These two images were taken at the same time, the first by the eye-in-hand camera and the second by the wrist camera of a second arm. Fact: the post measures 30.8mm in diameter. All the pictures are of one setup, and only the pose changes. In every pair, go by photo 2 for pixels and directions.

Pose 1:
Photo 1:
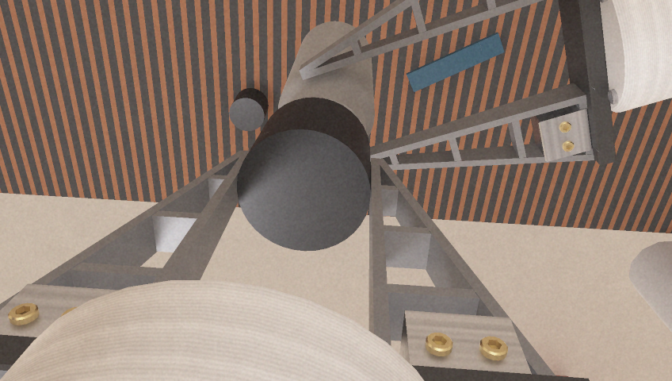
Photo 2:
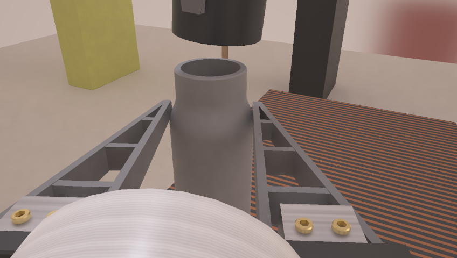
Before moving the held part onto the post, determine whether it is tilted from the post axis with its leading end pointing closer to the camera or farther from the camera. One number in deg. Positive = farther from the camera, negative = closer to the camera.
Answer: 1.4

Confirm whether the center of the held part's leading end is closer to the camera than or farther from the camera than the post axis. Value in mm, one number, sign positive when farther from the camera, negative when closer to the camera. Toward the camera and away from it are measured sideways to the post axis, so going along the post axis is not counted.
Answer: 0.3
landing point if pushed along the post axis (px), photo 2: [217, 66]
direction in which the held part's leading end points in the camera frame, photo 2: [-0.09, 0.88, 0.47]
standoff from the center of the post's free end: 13.6 mm

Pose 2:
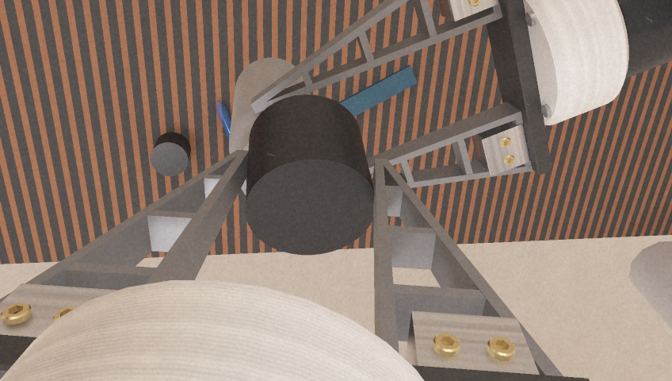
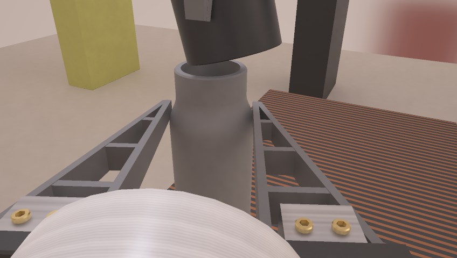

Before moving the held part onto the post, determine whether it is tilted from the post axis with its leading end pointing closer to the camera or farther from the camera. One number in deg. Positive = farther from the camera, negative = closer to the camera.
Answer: -8.6

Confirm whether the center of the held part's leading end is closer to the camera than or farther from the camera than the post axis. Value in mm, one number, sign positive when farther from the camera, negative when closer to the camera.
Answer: -12.8
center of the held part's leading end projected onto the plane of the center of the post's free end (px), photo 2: [234, 76]
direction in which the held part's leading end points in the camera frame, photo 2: [0.22, 0.92, 0.31]
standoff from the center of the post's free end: 9.2 mm
